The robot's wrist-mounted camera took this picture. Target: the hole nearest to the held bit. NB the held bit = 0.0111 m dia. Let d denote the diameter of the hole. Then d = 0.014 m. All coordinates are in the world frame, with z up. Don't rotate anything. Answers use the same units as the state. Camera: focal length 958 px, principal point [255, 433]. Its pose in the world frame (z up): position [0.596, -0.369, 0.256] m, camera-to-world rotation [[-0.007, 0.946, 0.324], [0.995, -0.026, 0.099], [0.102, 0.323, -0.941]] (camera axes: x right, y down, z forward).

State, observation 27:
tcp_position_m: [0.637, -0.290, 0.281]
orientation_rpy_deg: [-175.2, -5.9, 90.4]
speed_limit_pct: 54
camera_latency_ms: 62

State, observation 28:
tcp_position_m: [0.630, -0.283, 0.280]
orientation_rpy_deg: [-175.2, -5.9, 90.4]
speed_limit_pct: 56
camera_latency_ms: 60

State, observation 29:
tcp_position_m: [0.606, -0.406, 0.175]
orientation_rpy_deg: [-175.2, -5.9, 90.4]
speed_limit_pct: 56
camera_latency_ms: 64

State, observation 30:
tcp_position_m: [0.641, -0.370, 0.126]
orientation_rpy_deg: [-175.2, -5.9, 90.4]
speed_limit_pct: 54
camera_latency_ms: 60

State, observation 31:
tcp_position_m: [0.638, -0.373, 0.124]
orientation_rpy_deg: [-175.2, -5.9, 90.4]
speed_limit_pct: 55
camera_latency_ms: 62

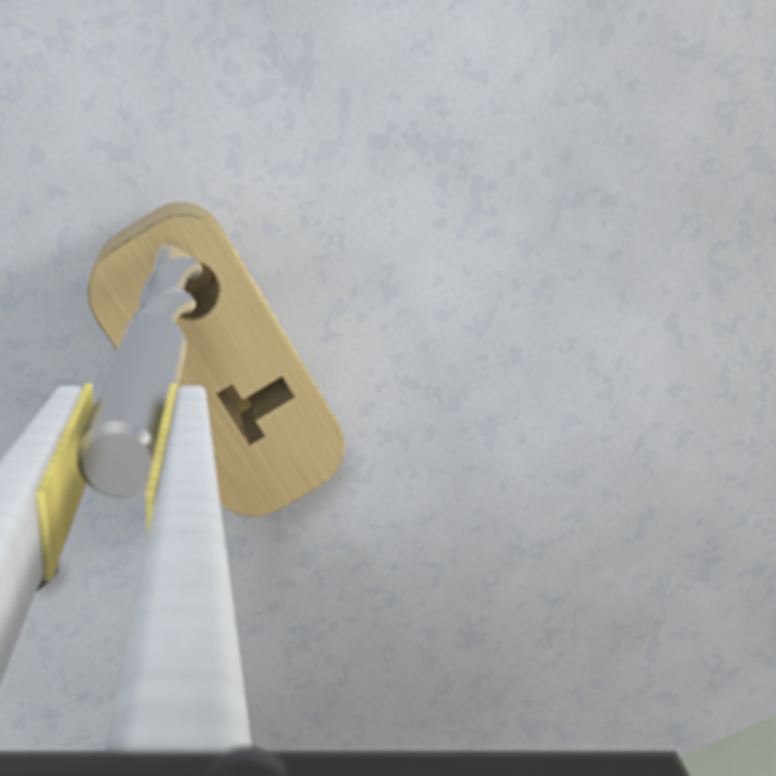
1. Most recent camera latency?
62 ms

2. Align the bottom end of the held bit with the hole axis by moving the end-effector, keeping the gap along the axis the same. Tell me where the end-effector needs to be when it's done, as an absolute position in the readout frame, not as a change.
[0.645, -0.371, 0.124]
